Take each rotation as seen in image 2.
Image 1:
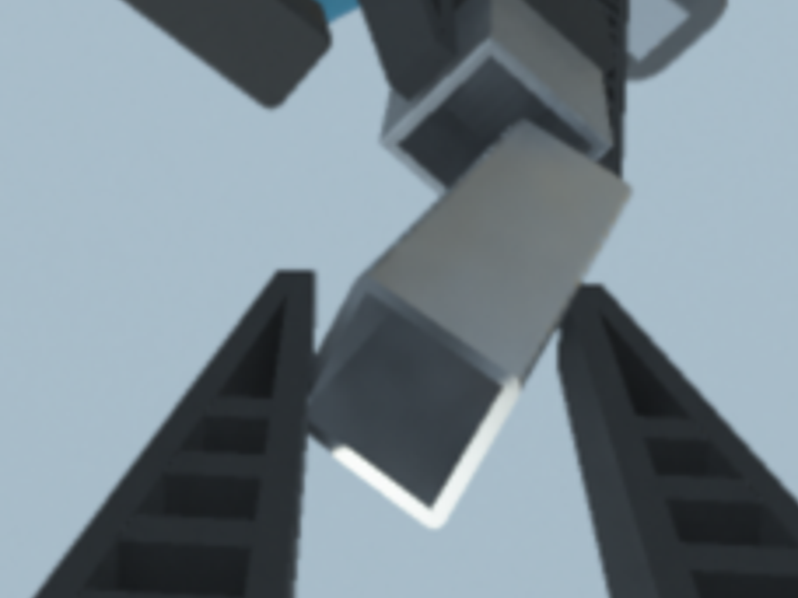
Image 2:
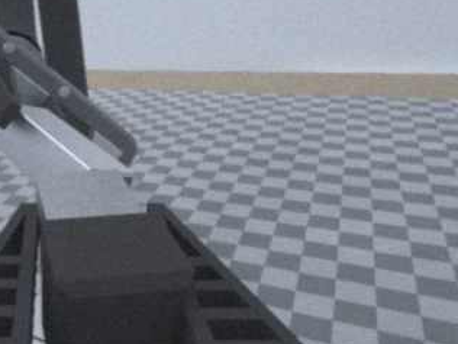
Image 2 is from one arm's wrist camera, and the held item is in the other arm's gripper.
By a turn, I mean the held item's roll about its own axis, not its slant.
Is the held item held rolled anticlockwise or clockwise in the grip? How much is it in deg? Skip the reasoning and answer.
25° anticlockwise
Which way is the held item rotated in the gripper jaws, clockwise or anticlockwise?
anticlockwise
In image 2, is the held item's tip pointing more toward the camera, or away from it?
toward
